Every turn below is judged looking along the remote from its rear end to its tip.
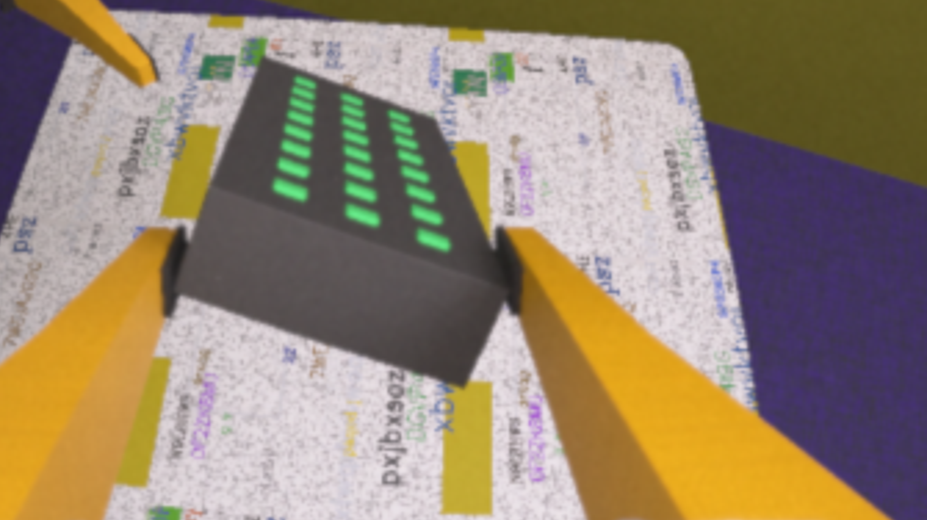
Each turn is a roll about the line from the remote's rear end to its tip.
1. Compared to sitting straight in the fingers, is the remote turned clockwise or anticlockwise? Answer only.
clockwise
